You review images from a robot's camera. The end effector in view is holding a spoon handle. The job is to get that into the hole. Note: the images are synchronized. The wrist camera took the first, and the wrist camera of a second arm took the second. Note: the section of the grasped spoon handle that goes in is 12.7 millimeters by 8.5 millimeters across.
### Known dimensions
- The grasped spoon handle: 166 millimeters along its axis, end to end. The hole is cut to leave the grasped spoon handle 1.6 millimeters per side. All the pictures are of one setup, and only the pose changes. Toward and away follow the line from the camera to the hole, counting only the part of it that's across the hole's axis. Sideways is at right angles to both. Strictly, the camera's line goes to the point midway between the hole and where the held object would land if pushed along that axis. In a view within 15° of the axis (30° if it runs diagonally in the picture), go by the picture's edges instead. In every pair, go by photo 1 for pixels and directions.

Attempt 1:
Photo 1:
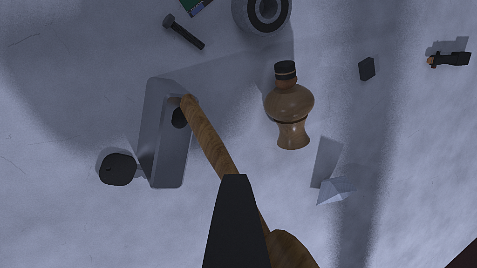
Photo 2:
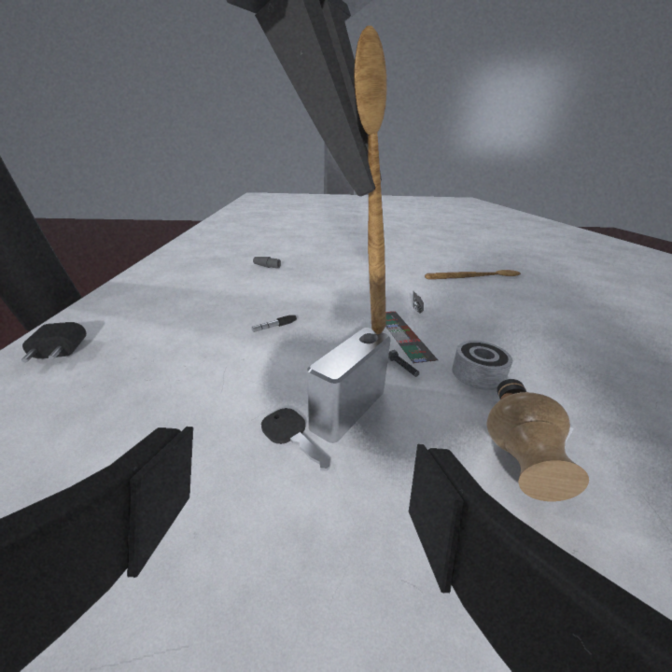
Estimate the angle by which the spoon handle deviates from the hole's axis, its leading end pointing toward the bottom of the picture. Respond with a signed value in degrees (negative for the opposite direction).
-8

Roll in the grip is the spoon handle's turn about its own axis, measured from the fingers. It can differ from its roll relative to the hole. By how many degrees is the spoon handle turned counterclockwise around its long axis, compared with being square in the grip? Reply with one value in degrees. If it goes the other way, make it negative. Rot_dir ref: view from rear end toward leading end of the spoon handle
-19

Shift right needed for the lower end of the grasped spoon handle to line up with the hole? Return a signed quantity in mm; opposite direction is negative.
-4.2

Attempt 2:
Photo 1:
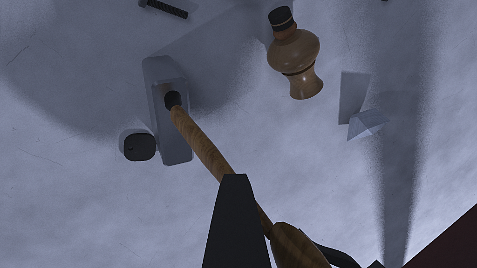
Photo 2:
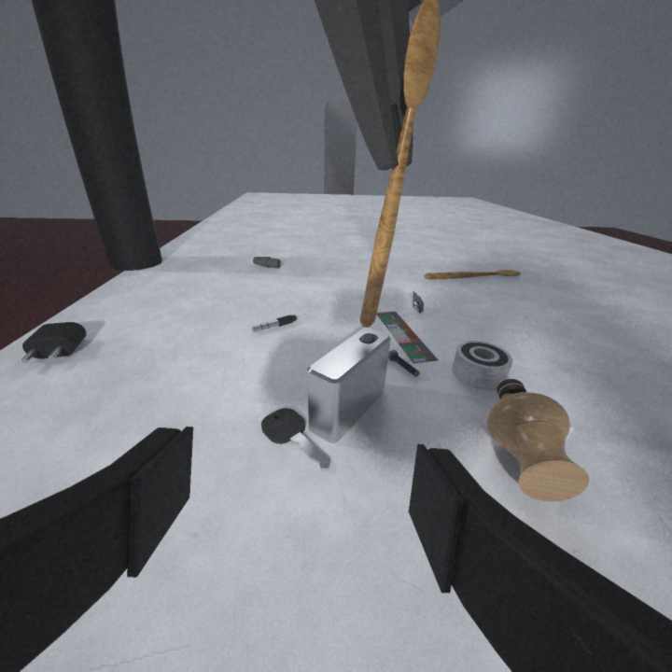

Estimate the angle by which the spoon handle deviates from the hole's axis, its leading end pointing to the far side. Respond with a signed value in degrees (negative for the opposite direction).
3

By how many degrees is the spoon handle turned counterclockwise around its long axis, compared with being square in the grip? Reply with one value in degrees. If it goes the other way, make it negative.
-5

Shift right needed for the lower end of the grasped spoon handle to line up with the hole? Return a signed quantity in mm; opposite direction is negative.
2.1

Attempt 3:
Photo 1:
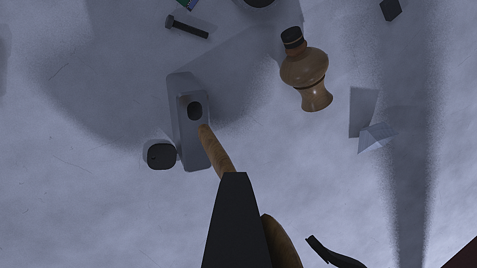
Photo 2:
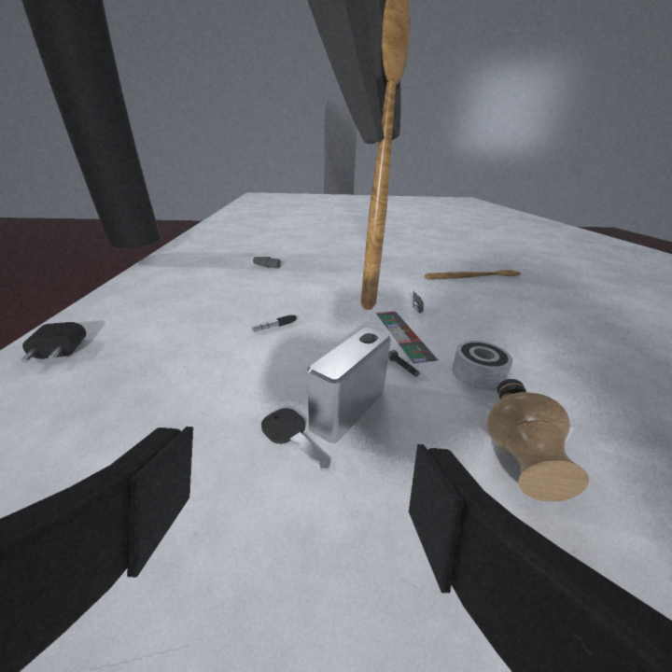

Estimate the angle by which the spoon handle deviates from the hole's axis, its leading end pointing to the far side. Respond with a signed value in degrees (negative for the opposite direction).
10

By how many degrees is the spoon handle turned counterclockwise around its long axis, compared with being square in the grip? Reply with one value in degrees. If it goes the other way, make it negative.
-1

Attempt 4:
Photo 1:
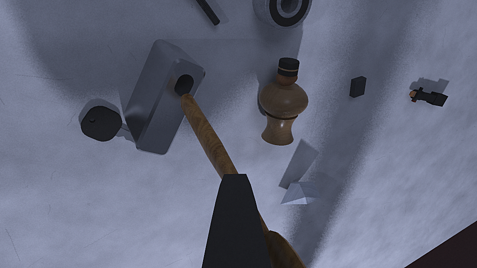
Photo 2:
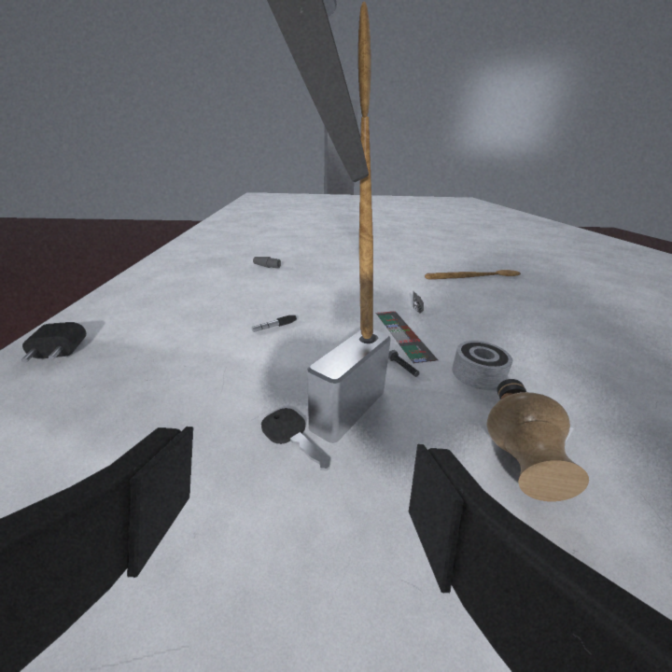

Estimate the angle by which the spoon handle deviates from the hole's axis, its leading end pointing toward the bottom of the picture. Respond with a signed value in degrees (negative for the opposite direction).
0

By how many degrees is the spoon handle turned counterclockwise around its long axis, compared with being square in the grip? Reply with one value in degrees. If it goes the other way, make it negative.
0

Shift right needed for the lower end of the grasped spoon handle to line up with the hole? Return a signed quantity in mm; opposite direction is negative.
1.7
